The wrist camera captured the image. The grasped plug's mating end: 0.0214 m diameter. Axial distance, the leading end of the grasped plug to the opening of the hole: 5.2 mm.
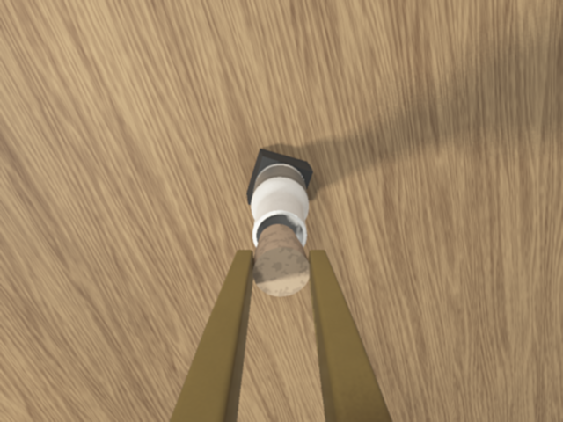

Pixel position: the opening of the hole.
[279, 236]
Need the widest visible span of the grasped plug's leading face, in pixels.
37 px
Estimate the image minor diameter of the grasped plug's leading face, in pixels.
33 px
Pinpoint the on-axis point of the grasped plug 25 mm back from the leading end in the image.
[281, 270]
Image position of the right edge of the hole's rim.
[303, 236]
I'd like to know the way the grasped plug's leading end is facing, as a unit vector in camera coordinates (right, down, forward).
[-0.06, -0.41, 0.91]
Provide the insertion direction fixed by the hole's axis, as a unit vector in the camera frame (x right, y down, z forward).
[0.00, -0.36, 0.93]
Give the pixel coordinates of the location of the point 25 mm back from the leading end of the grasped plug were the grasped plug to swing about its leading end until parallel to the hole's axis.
[277, 267]
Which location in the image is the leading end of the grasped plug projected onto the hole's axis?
[279, 240]
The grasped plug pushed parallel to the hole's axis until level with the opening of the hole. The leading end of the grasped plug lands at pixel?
[277, 236]
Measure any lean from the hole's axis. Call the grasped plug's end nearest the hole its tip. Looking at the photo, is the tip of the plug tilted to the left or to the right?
To the left.
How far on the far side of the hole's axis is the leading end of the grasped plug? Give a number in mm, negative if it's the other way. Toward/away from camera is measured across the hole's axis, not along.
0.0
